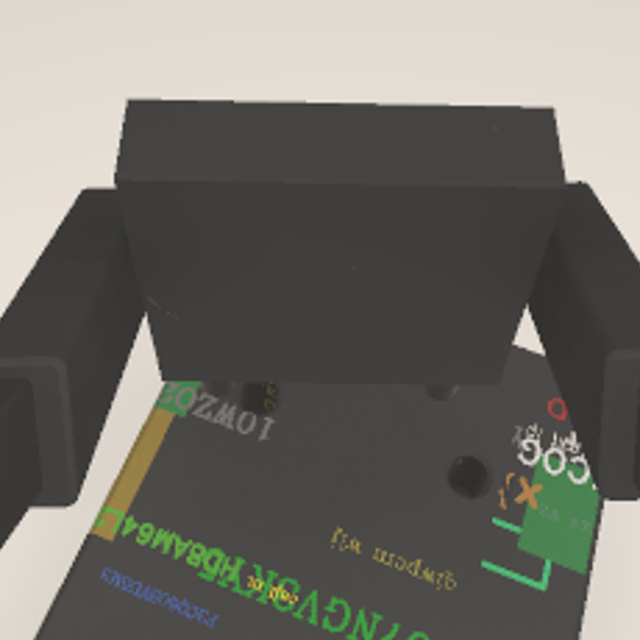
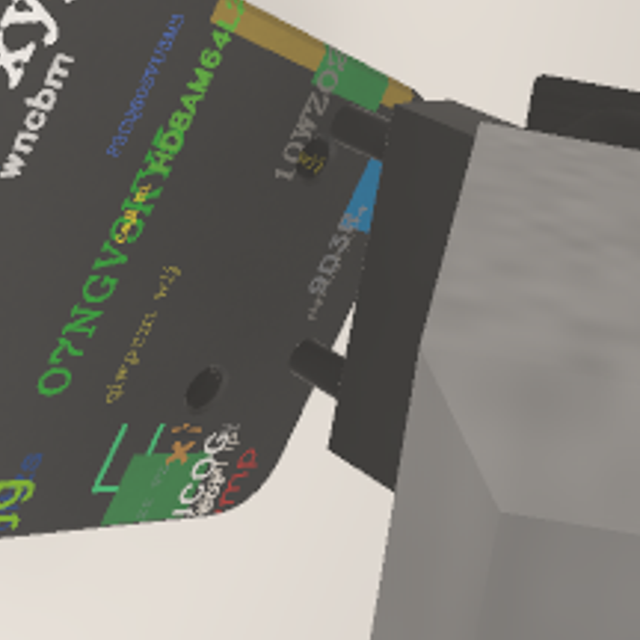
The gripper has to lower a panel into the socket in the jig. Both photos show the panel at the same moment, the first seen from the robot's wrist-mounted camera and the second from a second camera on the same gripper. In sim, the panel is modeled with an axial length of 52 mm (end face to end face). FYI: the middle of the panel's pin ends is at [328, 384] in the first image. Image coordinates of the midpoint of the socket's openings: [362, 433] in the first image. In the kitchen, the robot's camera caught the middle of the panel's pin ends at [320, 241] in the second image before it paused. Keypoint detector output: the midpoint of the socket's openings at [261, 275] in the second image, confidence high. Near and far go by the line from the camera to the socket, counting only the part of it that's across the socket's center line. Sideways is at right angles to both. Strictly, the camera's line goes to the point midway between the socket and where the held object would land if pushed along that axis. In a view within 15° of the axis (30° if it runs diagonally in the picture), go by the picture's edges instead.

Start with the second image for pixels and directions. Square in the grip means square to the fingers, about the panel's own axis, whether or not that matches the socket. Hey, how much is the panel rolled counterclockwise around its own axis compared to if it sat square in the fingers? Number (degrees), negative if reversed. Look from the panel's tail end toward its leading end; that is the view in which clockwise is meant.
-1
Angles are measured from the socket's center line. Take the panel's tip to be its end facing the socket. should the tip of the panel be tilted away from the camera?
no
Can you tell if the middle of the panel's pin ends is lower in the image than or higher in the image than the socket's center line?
Higher
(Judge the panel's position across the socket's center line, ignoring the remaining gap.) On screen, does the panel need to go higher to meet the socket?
No
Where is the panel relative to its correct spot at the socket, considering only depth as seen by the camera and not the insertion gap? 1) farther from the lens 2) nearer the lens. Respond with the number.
1
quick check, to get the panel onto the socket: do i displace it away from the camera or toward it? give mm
toward the camera, 2.0 mm
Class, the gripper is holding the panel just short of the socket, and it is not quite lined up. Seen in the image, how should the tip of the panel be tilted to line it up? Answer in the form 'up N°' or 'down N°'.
up 2°
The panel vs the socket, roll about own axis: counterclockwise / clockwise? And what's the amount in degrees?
Counterclockwise, 20 degrees
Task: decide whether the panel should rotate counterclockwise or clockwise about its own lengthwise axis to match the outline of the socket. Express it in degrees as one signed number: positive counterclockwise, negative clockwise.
-20
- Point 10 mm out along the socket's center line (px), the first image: [370, 397]
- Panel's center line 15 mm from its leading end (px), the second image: [419, 293]
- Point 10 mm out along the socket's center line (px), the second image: [326, 314]
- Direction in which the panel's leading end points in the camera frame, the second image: [-0.80, -0.33, 0.50]
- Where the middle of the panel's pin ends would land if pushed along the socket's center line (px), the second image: [302, 231]
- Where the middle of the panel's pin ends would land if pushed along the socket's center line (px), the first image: [327, 394]
